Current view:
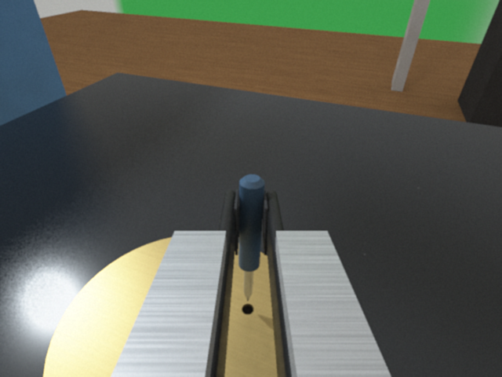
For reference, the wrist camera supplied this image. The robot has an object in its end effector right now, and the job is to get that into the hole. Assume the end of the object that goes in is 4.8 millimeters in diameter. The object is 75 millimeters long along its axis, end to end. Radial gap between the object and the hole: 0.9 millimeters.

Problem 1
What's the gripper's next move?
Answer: Tilt the object's tail end 5° towards the camera, pivoting on its leading end. Shift the object 1 mm towards the camera. Then slide it straight in.
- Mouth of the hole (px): (247, 309)
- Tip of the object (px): (247, 300)
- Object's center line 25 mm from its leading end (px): (249, 267)
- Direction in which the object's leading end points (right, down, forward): [-0.03, 0.85, 0.53]
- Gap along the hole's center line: 6 mm
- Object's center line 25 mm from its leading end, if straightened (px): (248, 270)
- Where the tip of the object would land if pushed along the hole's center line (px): (247, 307)
